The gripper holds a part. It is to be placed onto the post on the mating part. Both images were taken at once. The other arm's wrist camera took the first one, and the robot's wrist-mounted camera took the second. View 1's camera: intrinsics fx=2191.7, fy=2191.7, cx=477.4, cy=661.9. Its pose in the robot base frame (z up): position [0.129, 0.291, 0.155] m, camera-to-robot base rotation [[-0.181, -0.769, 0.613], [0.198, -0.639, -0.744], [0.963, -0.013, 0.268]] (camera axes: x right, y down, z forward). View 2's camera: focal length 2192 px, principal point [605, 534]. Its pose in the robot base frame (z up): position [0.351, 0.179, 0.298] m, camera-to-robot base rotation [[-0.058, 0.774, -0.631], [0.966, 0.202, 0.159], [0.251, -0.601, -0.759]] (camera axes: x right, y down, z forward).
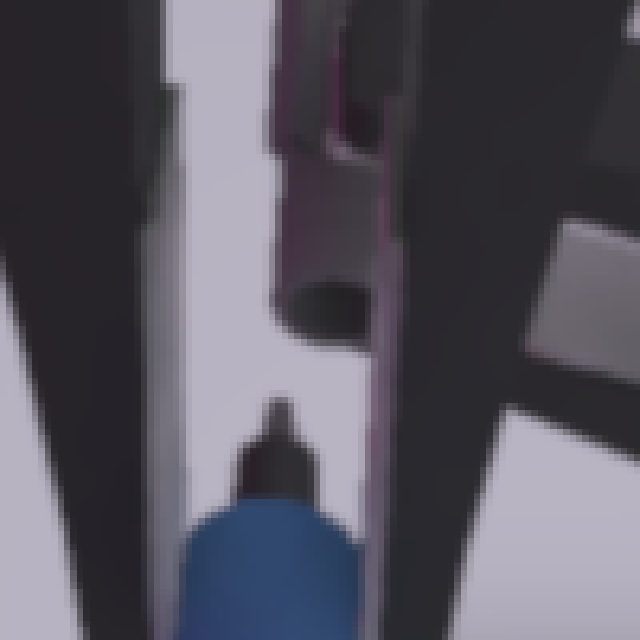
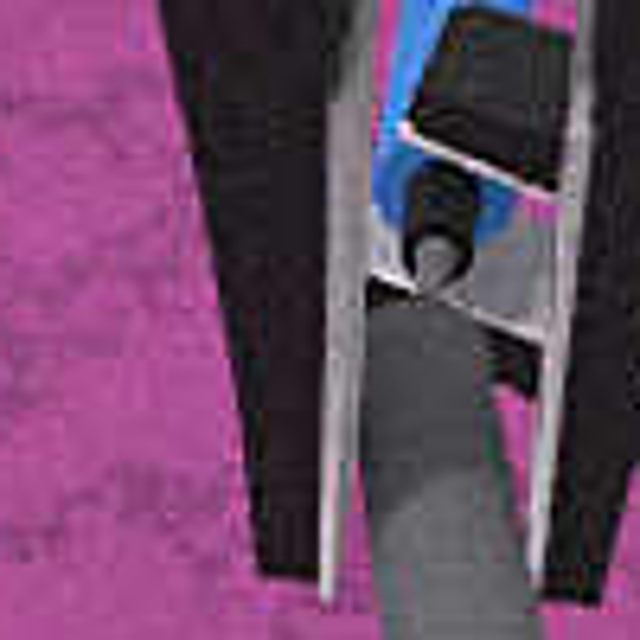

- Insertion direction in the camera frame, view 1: [0.02, 0.76, -0.65]
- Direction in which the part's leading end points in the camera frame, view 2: [-0.16, -0.70, 0.70]
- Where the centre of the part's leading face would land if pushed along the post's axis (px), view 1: [333, 422]
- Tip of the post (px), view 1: [280, 405]
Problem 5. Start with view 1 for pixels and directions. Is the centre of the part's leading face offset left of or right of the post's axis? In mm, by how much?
3.7 mm right
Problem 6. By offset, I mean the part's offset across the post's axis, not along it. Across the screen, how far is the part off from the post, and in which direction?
3.7 mm to the right
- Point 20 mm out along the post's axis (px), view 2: [407, 473]
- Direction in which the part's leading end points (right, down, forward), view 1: [-0.01, 0.87, -0.49]
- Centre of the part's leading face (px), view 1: [336, 311]
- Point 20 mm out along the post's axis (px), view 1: [290, 221]
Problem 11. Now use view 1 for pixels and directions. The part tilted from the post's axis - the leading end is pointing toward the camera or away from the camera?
Away
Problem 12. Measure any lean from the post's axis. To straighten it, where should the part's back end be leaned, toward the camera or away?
It should be leaned away from the camera.
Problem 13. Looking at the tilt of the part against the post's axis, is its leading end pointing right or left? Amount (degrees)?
1° left
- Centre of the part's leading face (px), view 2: [416, 351]
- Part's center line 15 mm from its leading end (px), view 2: [440, 501]
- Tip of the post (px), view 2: [430, 297]
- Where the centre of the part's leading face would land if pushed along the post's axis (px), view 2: [429, 254]
